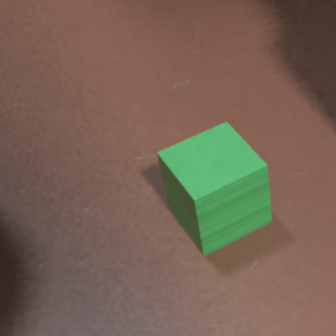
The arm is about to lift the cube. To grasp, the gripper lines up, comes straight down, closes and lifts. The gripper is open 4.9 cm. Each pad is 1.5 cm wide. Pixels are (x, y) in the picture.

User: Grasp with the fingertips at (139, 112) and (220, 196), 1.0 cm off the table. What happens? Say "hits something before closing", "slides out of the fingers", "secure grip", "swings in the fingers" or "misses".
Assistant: hits something before closing
